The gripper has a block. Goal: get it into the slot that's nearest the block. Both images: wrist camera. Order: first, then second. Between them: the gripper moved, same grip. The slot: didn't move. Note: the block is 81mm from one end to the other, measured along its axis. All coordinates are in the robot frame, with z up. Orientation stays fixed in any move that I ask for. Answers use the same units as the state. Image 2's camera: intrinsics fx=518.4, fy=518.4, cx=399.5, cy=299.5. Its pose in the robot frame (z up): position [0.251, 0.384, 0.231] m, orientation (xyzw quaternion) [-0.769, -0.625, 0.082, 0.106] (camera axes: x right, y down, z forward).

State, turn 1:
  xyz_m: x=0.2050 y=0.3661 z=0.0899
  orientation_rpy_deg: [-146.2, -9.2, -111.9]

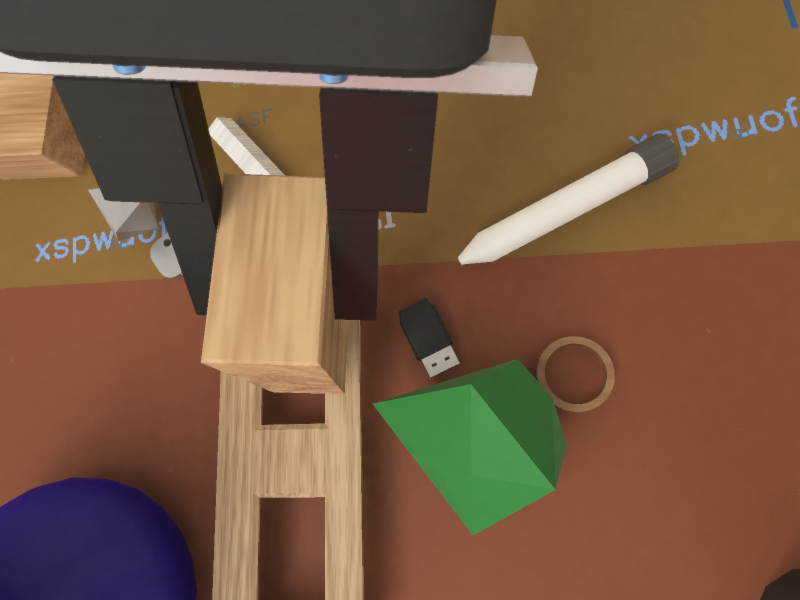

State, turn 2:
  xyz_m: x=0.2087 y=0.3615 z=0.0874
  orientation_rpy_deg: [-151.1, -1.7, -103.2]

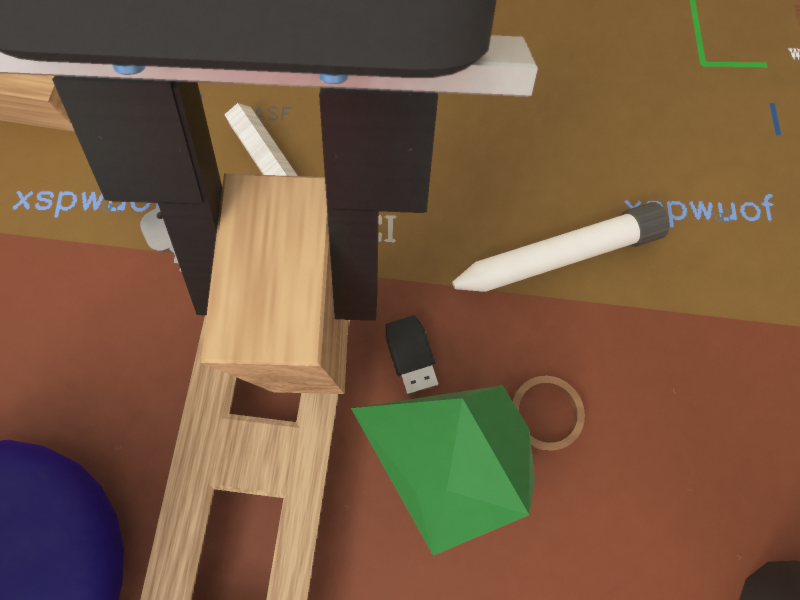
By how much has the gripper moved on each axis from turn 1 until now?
x=0.0037 y=-0.0046 z=-0.0025

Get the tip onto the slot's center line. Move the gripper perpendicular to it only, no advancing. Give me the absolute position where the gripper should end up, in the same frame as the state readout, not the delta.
x=0.2128 y=0.3420 z=0.0874

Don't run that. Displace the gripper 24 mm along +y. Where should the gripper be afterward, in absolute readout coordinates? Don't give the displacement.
x=0.2087 y=0.3855 z=0.0874
